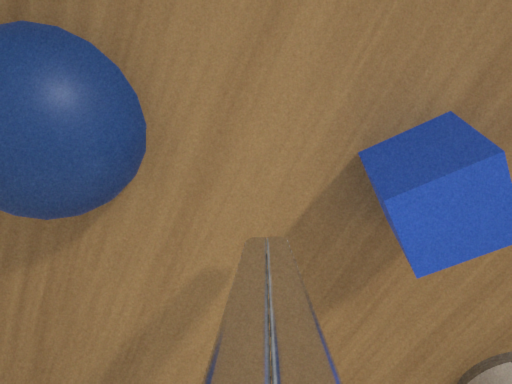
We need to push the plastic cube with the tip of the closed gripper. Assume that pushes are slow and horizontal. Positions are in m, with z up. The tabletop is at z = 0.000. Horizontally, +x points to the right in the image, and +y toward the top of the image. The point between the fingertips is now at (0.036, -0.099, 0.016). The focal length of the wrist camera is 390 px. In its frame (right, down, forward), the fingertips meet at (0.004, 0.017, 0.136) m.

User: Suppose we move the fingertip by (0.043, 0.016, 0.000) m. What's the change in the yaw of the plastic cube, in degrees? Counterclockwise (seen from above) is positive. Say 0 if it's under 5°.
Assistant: 0
